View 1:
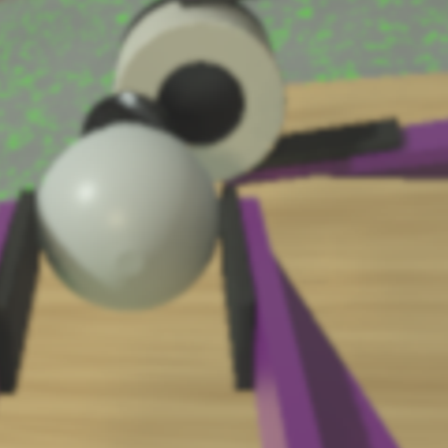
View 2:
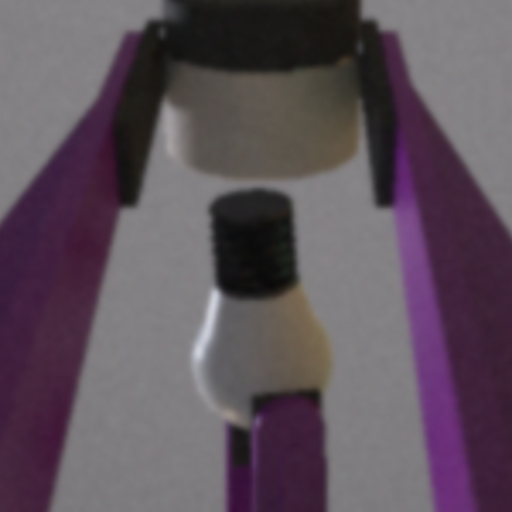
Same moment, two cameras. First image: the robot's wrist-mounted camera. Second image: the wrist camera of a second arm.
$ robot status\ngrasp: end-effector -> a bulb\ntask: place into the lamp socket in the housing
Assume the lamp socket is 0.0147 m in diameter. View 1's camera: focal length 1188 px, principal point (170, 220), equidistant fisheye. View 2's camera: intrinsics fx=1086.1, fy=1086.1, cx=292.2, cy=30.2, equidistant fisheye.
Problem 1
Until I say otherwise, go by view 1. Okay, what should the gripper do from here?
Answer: Swing the bulb's back end 3° toward the viewer, pivoting on its leading end. Shift the bulb 11 mm to the right. Then push it straight in.
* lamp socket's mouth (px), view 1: (200, 104)
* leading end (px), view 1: (126, 132)
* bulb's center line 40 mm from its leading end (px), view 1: (129, 259)
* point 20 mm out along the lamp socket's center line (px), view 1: (205, 147)
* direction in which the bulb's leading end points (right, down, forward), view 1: [-0.04, -0.44, 0.89]
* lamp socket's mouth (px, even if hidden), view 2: (263, 147)
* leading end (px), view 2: (250, 202)
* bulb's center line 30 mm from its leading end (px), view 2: (263, 365)
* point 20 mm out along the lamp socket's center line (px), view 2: (264, 271)
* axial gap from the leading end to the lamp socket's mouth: 13 mm
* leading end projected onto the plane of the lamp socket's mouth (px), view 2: (249, 122)
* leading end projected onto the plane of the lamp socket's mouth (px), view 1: (128, 105)

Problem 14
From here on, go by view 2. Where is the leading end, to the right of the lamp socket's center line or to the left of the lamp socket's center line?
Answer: left

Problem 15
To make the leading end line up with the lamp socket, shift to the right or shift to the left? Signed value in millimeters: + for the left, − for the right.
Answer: -2
